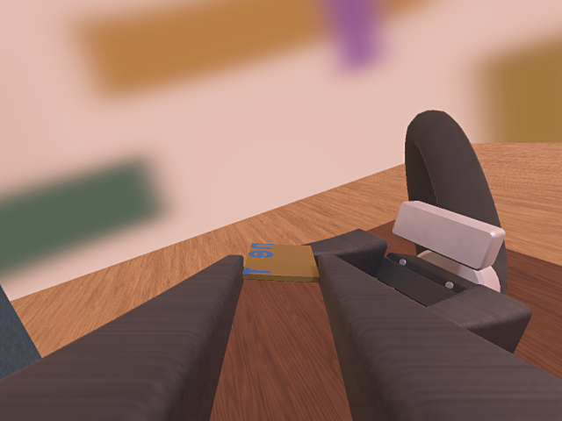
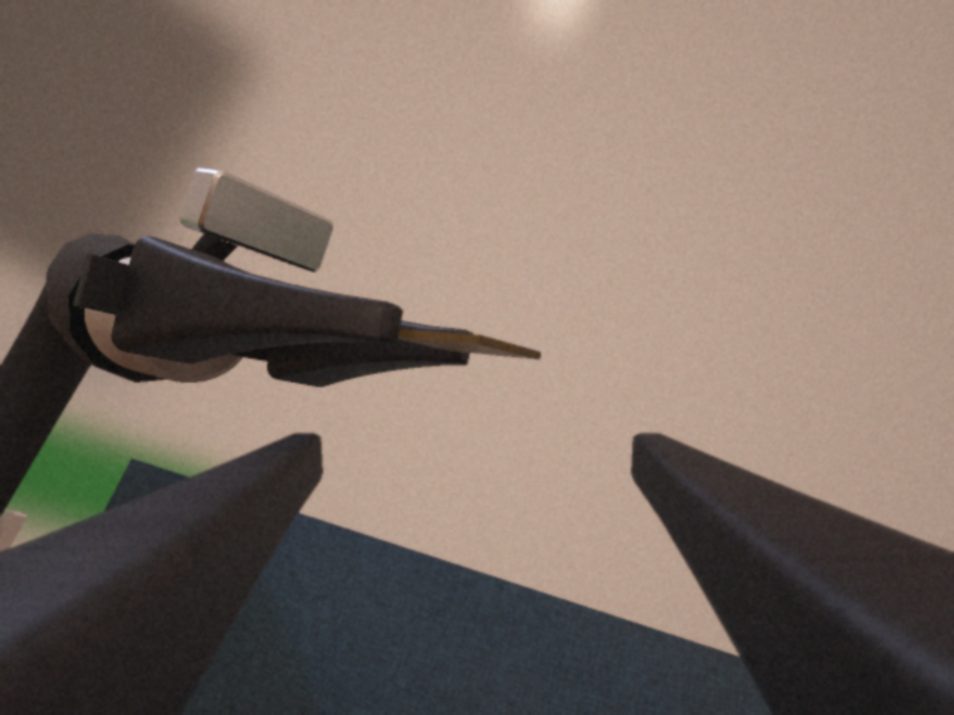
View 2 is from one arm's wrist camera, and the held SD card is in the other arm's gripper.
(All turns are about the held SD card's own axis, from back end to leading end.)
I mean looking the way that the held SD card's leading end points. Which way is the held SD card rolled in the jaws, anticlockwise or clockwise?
clockwise
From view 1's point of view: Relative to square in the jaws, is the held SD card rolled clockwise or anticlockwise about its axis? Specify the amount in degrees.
3° clockwise
